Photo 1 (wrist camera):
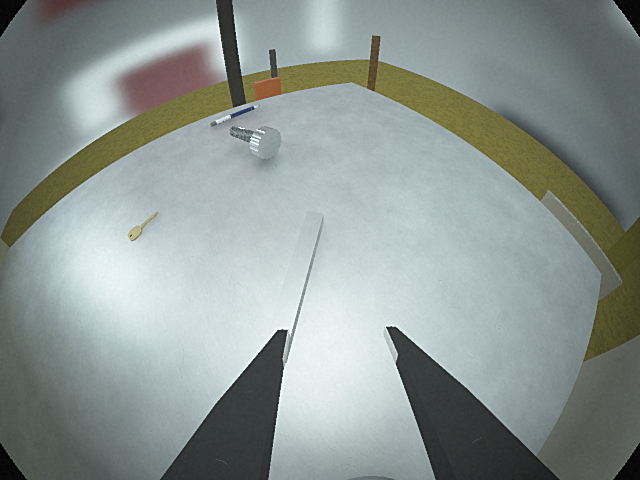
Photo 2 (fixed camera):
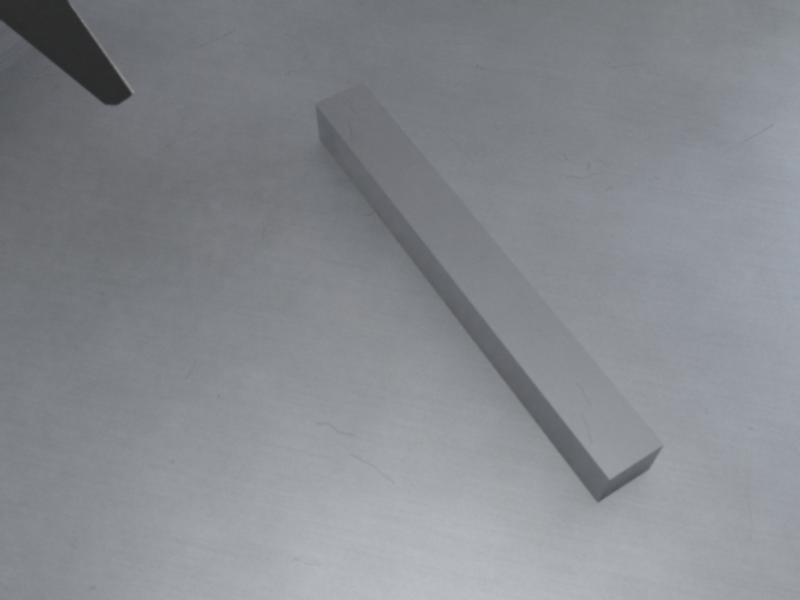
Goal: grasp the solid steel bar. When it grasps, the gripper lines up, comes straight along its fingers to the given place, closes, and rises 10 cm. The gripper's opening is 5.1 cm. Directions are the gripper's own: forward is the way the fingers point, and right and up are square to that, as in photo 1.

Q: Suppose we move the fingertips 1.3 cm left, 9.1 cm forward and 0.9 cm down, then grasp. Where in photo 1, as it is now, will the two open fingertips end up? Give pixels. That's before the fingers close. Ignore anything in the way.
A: [287, 280] and [343, 280]

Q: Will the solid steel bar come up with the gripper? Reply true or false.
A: false

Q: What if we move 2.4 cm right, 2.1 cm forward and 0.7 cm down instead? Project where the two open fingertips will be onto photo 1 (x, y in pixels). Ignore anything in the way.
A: [332, 322] and [409, 317]

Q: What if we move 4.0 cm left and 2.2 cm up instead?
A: [212, 294] and [308, 297]

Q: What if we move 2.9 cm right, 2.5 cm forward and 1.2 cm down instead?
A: [339, 325] and [413, 320]

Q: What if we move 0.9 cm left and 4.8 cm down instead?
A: [281, 388] and [360, 387]

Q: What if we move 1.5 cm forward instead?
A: [292, 318] and [377, 316]

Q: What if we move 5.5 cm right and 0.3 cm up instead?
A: [391, 325] and [467, 315]

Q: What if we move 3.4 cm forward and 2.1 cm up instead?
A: [293, 273] and [373, 272]

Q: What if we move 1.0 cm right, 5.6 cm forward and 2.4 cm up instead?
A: [309, 257] and [379, 256]
